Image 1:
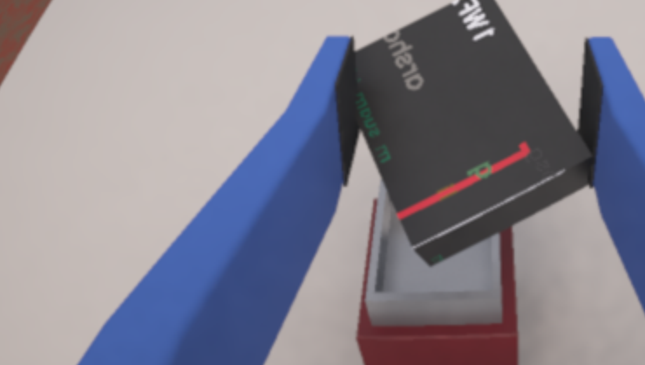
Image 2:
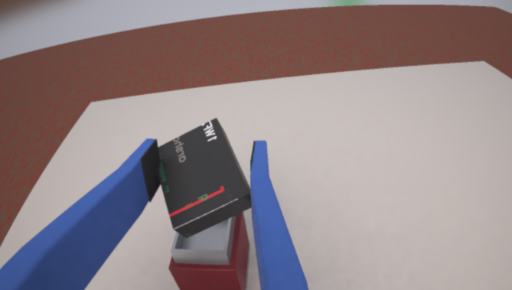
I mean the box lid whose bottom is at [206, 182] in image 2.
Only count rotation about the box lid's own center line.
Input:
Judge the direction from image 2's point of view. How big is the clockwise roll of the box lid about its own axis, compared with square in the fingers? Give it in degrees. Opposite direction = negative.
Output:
-25.2
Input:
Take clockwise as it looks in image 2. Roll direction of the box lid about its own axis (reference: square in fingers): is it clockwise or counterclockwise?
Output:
Counterclockwise
